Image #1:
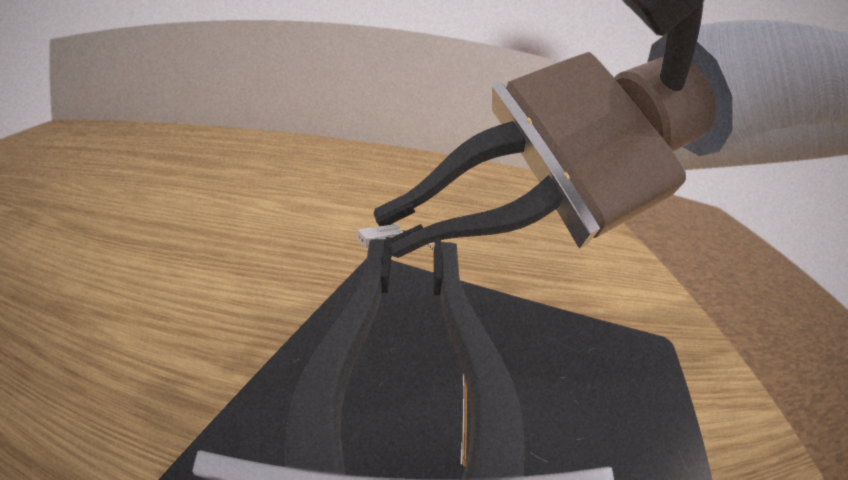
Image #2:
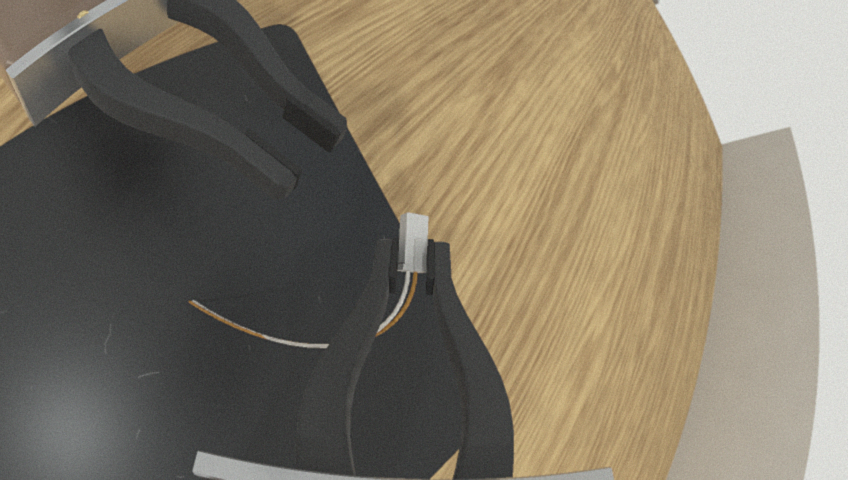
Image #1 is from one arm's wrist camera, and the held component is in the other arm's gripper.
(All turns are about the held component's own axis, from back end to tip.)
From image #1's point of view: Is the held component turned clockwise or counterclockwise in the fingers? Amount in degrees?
Counterclockwise, 30 deg
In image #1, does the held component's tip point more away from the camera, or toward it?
Toward
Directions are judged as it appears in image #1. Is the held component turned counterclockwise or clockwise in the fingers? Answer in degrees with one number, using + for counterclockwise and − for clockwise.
30
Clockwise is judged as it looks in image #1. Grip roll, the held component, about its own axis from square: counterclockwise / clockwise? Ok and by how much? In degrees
Counterclockwise, 30 deg
